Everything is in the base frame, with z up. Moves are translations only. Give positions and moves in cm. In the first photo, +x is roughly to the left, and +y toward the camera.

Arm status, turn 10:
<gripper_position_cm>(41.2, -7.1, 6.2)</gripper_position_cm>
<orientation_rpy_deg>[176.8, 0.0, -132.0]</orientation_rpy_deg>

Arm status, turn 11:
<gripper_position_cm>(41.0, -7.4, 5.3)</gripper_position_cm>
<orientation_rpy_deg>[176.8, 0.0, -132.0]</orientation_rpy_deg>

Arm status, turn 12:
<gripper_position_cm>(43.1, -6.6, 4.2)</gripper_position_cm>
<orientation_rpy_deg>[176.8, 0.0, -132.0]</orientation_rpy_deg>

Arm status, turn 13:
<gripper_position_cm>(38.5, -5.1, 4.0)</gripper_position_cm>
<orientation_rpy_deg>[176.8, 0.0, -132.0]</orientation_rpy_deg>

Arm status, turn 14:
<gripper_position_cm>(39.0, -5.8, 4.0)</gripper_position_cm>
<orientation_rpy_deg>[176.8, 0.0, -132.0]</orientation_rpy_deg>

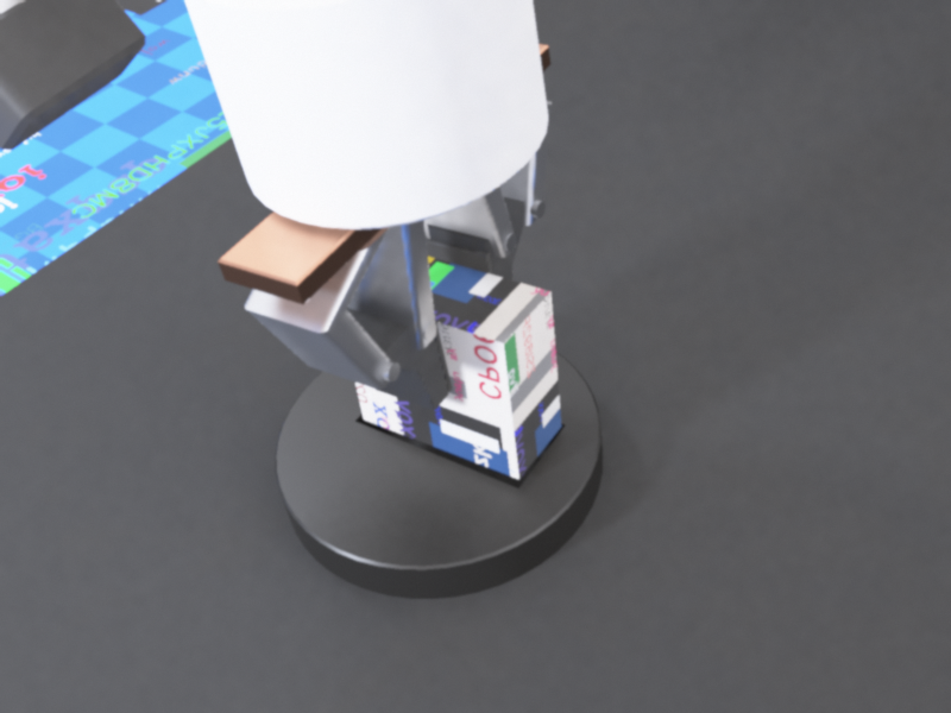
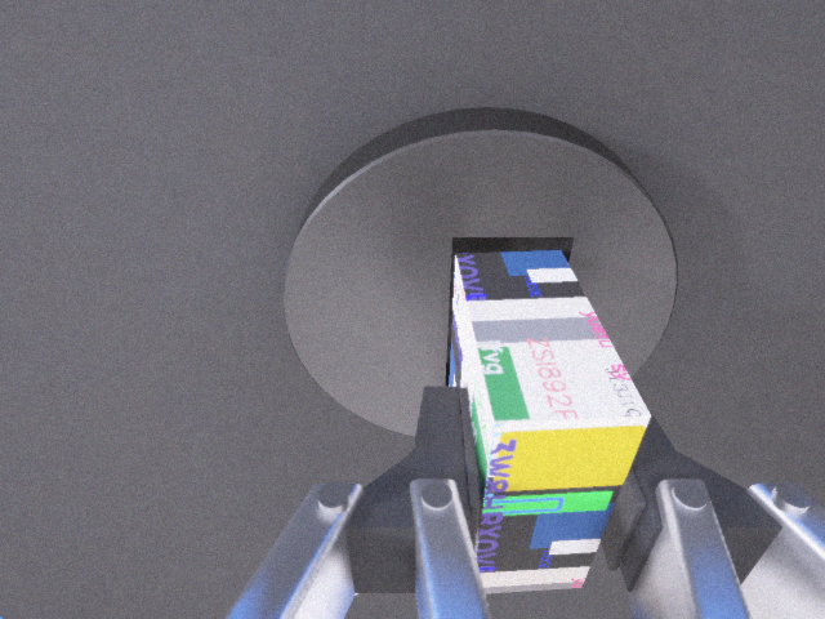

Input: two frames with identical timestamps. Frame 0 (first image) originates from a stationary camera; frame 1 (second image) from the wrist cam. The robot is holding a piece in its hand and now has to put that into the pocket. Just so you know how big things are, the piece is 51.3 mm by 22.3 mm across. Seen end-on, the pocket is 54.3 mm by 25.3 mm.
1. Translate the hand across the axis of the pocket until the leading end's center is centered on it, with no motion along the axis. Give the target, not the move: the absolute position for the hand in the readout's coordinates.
(39.1, -6.0, 4.0)
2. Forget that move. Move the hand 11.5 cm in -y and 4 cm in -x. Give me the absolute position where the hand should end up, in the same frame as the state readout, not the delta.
(35.0, -17.3, 4.0)
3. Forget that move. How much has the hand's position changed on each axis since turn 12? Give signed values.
(-4.1, 0.8, -0.2)
